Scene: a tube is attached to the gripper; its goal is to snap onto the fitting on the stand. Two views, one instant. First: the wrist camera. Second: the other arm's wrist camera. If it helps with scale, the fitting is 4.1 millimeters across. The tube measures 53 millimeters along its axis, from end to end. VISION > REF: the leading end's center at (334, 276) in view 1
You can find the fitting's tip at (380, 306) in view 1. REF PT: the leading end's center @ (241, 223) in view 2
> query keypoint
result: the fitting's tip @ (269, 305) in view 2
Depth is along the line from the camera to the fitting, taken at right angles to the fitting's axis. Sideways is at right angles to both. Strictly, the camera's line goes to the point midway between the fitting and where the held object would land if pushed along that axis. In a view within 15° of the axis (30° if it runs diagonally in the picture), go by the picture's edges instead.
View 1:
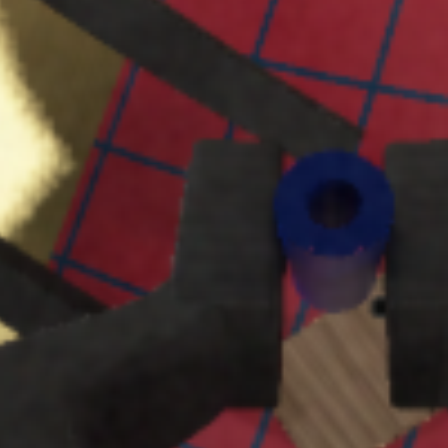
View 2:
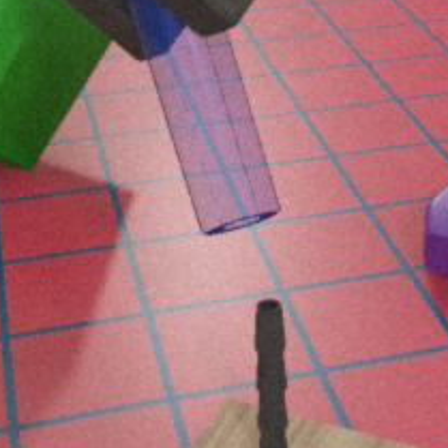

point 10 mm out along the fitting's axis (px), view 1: (343, 302)
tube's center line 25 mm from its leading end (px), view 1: (334, 249)
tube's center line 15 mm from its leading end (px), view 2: (203, 96)
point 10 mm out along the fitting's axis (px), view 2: (266, 235)
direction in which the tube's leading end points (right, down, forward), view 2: [0.28, 0.95, 0.13]
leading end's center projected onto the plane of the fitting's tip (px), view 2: (245, 314)
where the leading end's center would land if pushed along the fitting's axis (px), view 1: (381, 283)
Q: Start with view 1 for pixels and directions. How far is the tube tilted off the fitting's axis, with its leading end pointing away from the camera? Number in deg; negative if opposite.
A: 26
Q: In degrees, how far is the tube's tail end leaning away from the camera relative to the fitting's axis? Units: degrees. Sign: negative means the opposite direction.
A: -26
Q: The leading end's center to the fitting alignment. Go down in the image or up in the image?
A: down
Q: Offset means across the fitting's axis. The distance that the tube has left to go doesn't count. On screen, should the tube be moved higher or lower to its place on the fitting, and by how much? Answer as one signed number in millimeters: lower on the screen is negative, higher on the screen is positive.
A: -3.2 mm
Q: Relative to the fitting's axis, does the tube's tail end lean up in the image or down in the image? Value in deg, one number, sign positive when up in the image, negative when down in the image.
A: 6
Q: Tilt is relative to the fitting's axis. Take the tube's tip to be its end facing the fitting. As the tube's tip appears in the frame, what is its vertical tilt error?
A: Tip tilted down
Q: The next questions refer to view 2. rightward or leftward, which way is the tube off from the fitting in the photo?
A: leftward
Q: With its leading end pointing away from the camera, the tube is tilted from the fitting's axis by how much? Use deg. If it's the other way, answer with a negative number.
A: -23
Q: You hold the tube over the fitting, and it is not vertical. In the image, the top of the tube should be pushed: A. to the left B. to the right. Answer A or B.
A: B
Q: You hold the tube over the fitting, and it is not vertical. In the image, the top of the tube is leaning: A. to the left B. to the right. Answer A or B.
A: A
